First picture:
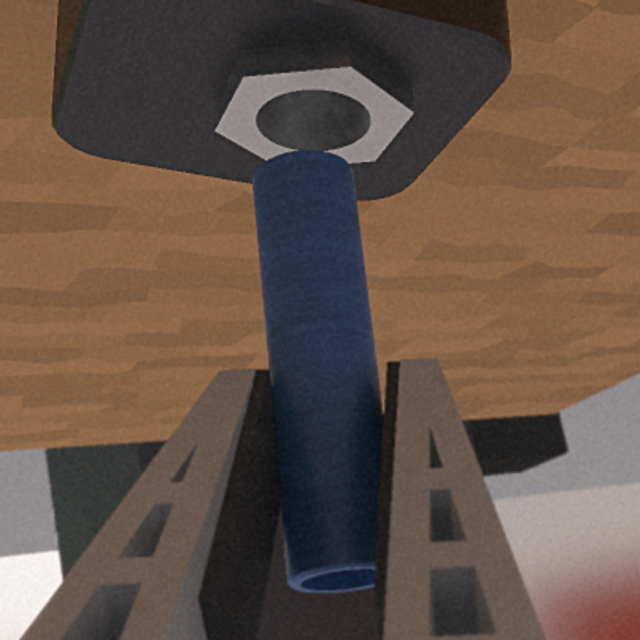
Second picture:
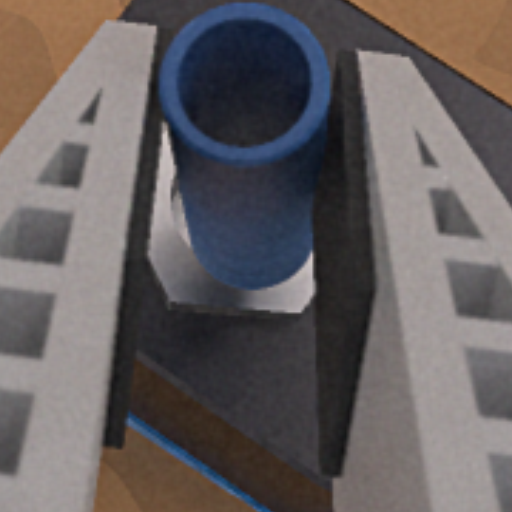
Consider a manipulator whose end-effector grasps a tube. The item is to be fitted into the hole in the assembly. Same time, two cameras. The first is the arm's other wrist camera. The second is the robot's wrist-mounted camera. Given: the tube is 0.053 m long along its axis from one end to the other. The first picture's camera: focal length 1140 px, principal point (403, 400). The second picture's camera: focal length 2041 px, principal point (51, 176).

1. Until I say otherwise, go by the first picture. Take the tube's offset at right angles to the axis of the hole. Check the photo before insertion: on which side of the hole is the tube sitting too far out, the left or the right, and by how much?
The left, 1.5 mm
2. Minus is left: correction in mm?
1.5 mm
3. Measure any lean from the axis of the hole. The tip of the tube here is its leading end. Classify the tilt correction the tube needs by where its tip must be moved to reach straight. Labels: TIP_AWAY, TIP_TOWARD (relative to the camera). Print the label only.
TIP_TOWARD
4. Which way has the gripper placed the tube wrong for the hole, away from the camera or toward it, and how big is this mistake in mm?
Toward the camera, 5.9 mm.
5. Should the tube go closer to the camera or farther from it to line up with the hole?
Farther
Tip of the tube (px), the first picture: (303, 178)
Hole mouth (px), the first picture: (313, 122)
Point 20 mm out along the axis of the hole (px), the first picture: (316, 254)
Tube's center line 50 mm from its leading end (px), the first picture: (343, 555)
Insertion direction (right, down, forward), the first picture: [-0.04, -0.95, 0.30]
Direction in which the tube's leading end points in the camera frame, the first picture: [-0.12, -0.93, 0.35]
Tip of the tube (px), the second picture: (252, 226)
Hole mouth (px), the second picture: (243, 199)
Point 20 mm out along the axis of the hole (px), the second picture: (258, 147)
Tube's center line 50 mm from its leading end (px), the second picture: (244, 92)
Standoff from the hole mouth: 12.0 mm
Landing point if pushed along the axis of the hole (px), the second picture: (243, 253)
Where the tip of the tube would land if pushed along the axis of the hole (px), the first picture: (302, 98)
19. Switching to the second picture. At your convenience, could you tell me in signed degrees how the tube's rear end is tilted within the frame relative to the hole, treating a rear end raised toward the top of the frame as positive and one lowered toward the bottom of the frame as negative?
-2°
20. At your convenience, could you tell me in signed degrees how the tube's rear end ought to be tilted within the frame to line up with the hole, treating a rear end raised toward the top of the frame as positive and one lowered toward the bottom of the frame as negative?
+2°
